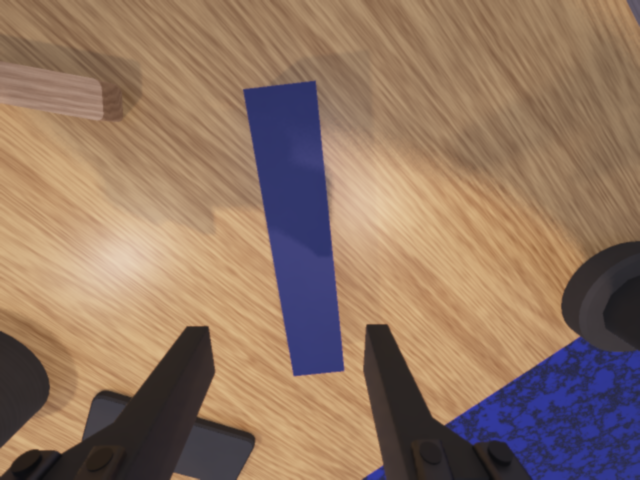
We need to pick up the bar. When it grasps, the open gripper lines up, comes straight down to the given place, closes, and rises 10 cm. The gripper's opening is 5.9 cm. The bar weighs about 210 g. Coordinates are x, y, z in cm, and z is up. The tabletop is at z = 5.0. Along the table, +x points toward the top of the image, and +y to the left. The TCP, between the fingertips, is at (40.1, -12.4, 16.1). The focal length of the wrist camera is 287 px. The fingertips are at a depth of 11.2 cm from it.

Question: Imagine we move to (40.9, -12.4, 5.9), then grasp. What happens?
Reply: It's held firmly, and lifts cleanly.

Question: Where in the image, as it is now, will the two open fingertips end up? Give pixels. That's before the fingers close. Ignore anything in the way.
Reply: (258, 242) and (341, 242)

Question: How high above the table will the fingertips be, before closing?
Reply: 0.9 cm
